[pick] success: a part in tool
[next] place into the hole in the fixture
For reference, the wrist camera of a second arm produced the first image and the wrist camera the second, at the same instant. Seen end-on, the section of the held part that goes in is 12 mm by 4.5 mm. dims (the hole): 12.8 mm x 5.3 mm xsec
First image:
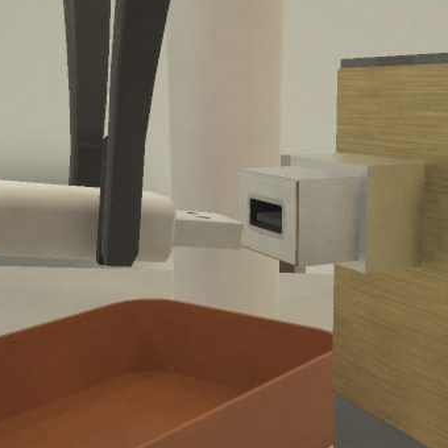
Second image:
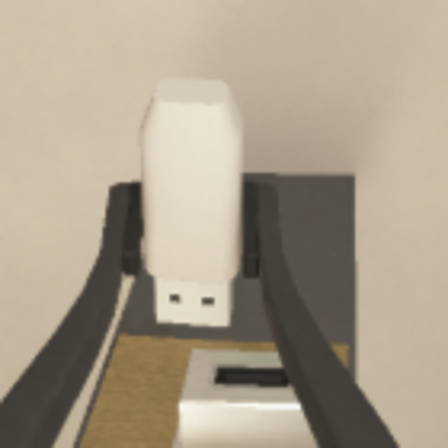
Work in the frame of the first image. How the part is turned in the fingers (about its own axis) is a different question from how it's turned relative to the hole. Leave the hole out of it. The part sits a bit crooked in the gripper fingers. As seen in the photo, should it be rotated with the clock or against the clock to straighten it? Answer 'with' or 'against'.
against

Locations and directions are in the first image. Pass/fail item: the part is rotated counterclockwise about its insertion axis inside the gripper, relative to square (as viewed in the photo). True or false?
False

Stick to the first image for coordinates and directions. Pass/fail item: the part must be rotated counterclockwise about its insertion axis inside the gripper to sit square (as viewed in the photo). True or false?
True

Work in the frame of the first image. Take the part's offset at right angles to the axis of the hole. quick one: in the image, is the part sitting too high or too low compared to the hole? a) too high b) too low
b

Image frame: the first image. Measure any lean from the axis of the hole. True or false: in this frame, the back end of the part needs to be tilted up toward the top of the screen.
False

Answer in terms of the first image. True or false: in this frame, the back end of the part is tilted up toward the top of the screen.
True

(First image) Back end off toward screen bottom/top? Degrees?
Toward screen top, 8°

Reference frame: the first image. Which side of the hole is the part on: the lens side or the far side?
the lens side

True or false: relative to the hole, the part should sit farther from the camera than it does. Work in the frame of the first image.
True

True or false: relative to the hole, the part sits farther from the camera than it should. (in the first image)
False
